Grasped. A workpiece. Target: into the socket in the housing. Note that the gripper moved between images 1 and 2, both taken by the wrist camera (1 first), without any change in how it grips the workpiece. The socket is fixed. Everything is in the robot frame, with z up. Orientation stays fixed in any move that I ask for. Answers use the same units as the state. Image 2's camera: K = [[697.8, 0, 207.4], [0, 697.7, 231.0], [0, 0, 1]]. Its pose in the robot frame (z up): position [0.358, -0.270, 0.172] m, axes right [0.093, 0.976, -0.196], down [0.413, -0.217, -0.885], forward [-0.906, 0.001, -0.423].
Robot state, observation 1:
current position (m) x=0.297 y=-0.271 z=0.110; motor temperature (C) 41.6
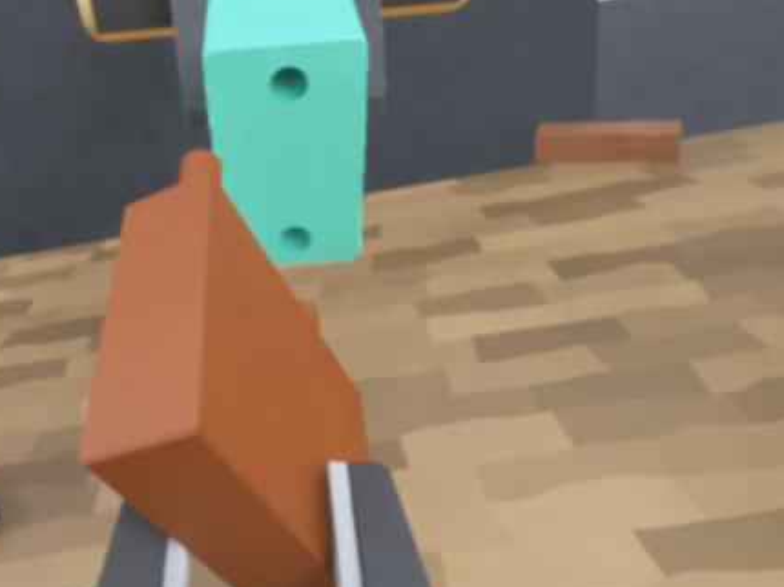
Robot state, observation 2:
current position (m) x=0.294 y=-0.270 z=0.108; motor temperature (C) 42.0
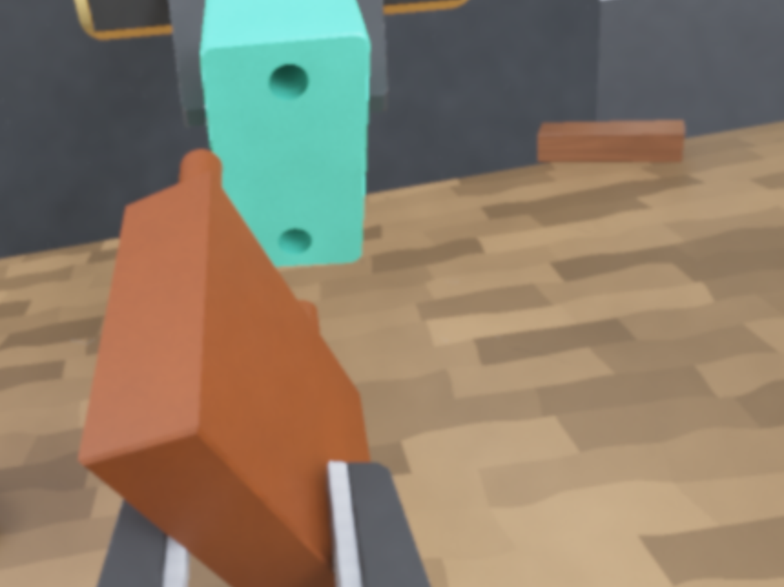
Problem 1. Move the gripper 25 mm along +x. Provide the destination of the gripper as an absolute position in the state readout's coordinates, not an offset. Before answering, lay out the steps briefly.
Now at x=0.294 y=-0.270 z=0.108
Move by x=0.025 y=0.000 z=0.000
x: 0.294 + 0.025 = 0.319
y: -0.270 + 0.000 = -0.270
z: 0.108 + 0.000 = 0.108
Answer: x=0.319 y=-0.270 z=0.108

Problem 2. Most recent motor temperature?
42.0 C
